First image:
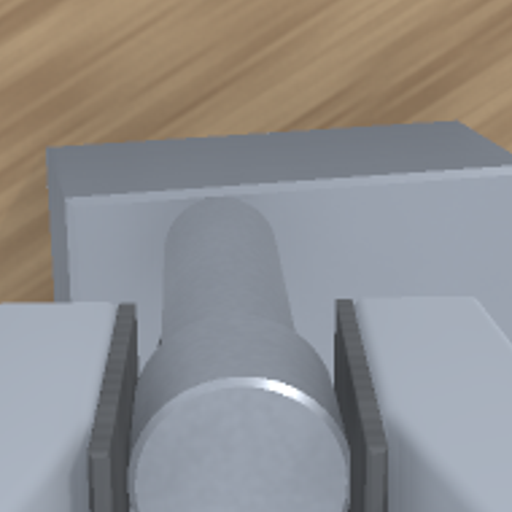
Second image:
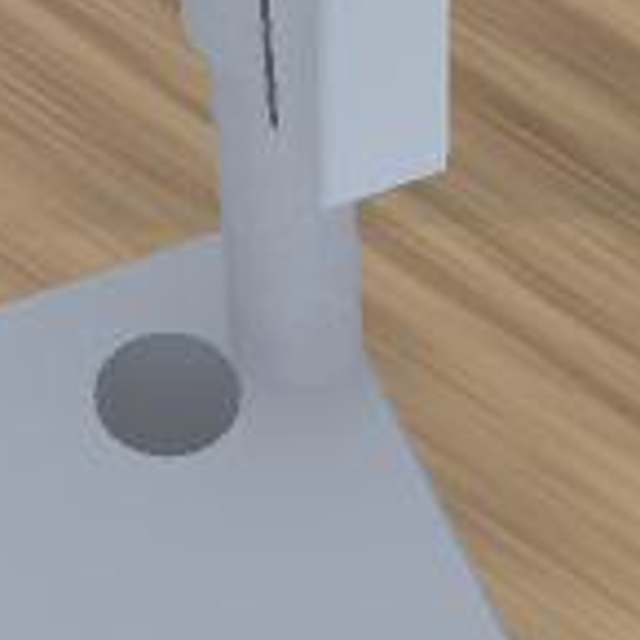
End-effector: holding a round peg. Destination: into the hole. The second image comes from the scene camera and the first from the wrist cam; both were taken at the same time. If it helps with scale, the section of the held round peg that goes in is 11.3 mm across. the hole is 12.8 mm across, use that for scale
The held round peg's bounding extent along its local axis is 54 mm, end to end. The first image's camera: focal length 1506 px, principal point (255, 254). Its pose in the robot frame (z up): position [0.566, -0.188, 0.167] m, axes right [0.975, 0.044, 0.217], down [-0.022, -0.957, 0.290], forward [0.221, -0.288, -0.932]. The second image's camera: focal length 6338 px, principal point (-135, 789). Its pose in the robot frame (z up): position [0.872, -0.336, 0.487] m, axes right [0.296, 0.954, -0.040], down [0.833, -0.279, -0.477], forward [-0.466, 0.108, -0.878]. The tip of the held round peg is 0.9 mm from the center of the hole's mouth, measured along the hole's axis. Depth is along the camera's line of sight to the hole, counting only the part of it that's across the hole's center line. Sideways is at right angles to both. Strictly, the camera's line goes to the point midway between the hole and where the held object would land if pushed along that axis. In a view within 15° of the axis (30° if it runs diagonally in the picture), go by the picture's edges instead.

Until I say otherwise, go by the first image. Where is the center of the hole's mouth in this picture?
(217, 354)
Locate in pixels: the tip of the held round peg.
(220, 247)
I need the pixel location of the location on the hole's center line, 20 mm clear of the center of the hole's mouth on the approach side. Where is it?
(259, 431)
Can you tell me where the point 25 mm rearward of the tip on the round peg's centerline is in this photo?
(227, 333)
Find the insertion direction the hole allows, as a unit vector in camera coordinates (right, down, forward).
[-0.22, -0.29, 0.93]
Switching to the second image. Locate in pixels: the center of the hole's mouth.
(167, 394)
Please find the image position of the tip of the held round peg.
(296, 349)
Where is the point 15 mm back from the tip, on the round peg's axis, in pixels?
(289, 231)
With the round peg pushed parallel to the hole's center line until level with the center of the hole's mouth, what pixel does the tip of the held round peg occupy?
(296, 354)
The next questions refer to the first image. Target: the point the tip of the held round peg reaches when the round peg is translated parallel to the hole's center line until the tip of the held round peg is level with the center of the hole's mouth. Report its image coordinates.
(218, 245)
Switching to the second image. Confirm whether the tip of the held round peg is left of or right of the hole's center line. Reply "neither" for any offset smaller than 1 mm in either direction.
right
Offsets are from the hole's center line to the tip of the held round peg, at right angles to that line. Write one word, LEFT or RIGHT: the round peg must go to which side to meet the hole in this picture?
LEFT
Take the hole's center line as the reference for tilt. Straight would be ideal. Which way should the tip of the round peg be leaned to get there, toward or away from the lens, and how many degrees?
Away from the lens, 9°
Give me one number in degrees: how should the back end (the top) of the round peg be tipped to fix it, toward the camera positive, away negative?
+9°
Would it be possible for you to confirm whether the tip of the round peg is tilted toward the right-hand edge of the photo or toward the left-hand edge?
It is tilted toward the right-hand edge.
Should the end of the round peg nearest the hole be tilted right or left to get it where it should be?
left
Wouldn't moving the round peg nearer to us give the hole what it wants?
Yes
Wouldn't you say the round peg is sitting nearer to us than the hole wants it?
No
